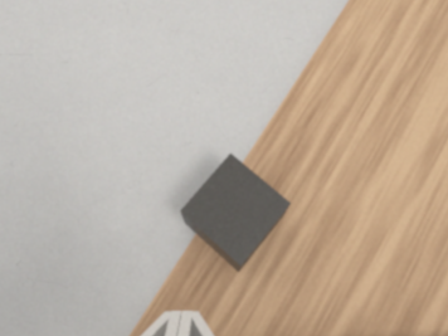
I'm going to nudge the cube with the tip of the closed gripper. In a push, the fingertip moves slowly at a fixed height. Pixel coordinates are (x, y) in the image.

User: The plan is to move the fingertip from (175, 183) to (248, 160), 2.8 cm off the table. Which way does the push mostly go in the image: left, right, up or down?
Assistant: right

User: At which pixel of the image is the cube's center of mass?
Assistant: (234, 213)

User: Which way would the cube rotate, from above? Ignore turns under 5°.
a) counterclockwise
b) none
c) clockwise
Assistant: c
